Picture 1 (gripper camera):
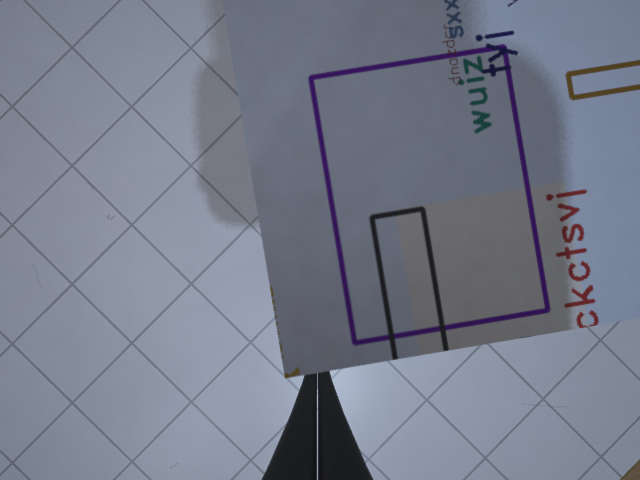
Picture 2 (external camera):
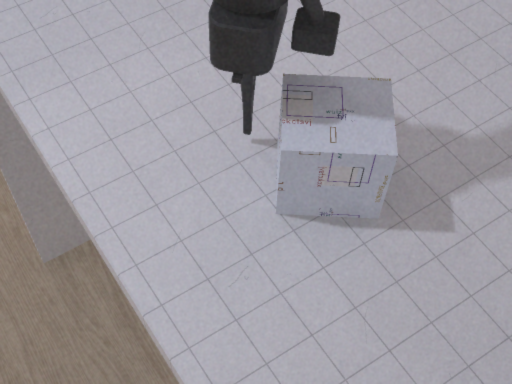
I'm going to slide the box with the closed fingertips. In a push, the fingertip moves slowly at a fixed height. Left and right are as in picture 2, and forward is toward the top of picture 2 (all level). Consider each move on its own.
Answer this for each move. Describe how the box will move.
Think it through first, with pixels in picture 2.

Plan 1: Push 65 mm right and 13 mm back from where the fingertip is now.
Center of mass: (331, 147)
Path: (247, 132) to (314, 144)
Looking along the push, its line passes 28 mm left of the center of mass.
Pushing on the left turns it clockwise.
Answer: It slides, and turns clockwise by about 20° (seen from above).

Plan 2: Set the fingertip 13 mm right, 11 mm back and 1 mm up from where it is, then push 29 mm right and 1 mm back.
Center of mass: (331, 147)
Path: (260, 141) to (290, 142)
Looking along the push, its line passes 31 mm left of the center of mass.
Pushing on the left turns it clockwise.
Answer: It slides, and turns clockwise by about 10° (seen from above).

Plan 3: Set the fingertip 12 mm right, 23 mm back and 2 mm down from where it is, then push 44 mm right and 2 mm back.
Center of mass: (331, 147)
Path: (260, 152) to (305, 154)
Looking along the push, its line passes 19 mm left of the center of mass.
Pushing on the left turns it clockwise.
Answer: It slides, and turns clockwise by about 15° (seen from above).

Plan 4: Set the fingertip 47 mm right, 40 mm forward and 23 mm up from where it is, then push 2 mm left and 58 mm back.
Center of mass: (331, 147)
Path: (296, 87) to (295, 133)
Looking along the push, its line passes 32 mm right of the center of mass.
Pushing on the right turns it counterclockwise.
Answer: It slides, and turns counterclockwise by about 15° (seen from above).

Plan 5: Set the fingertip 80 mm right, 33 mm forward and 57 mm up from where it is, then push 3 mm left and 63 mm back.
Center of mass: (331, 147)
Path: (333, 68) to (335, 120)
Looking along the push, its line passes 1 mm left of the center of mass.
That leaves almost no lever to turn it.
Answer: It slides along with almost no turn.

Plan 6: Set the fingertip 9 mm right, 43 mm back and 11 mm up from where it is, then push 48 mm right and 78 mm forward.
Center of mass: (331, 147)
Path: (256, 162) to (305, 100)
Looking along the push, its line passes 58 mm left of the center of mass.
Pushing on the left turns it clockwise.
Answer: It slides, and turns clockwise by about 20° (seen from above).

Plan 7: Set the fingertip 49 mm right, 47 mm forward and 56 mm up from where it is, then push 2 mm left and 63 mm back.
Center of mass: (331, 147)
Path: (300, 57) to (300, 108)
Looking along the push, its line passes 30 mm right of the center of mass.
Pushing on the right turns it counterclockwise.
Answer: It slides, and turns counterclockwise by about 10° (seen from above).

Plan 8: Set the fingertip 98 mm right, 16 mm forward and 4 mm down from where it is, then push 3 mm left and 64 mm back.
Center of mass: (331, 147)
Path: (346, 124) to (348, 177)
Looking along the push, its line passes 20 mm left of the center of mass.
Pushing on the left turns it clockwise.
Answer: It slides, and turns clockwise by about 35° (seen from above).
